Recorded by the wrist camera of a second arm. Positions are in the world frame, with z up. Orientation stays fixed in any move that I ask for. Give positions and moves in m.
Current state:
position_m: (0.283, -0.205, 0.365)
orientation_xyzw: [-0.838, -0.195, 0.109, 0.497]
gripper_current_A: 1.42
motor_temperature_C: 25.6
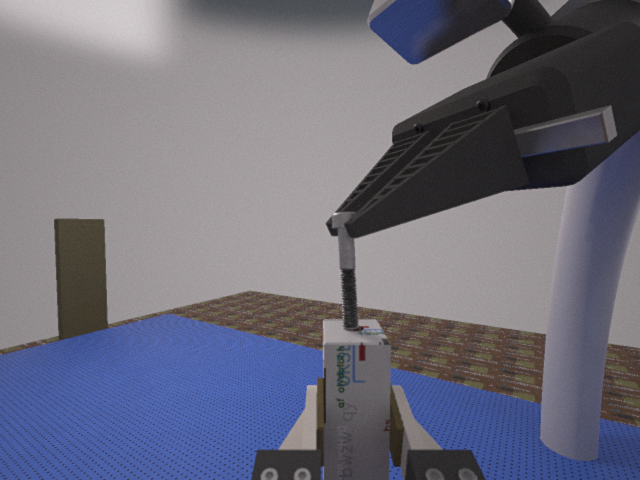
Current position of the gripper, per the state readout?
(0.283, -0.205, 0.365)
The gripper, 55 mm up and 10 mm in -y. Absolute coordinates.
(0.283, -0.215, 0.420)
